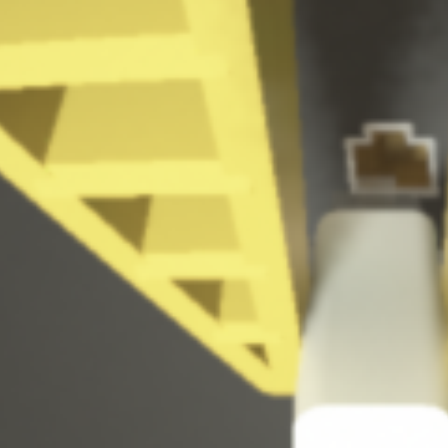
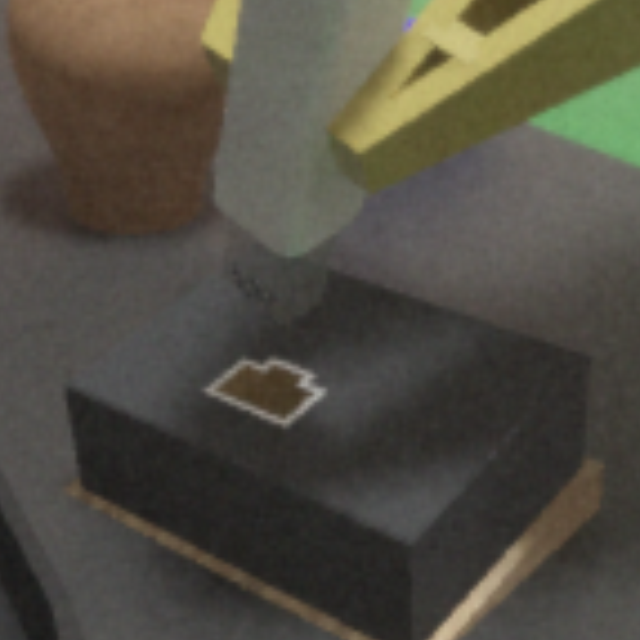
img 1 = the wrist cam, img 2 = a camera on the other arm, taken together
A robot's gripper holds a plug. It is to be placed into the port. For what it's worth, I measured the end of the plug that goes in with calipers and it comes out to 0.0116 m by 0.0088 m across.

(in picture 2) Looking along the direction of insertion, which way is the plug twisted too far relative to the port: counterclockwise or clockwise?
clockwise
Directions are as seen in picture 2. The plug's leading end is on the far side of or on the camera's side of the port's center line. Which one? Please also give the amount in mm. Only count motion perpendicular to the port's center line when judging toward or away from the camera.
camera's side, 3 mm
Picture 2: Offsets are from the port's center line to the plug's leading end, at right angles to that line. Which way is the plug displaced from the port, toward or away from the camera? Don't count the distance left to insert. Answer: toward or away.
toward
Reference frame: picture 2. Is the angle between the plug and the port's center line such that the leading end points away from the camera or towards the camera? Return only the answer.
away
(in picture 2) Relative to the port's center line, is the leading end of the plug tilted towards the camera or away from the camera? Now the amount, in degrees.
away, 15.2°
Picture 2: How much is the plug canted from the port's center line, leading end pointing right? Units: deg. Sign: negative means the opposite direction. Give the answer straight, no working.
-10.2
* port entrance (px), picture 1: (391, 166)
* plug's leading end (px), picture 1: (376, 213)
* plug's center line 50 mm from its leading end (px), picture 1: (375, 433)
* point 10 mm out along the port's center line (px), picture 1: (371, 186)
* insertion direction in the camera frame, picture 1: [0.33, -0.46, 0.82]
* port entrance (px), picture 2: (264, 391)
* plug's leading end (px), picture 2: (270, 289)
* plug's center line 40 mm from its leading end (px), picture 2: (317, 39)
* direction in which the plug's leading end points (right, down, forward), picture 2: [-0.05, 0.68, 0.74]
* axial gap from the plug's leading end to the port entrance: 18 mm
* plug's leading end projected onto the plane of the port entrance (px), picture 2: (279, 404)
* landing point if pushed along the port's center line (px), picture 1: (413, 173)
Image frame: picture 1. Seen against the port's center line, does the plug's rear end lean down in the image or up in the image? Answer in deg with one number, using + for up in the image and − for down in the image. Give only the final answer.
-2.9
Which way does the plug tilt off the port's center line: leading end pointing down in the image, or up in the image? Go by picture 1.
up
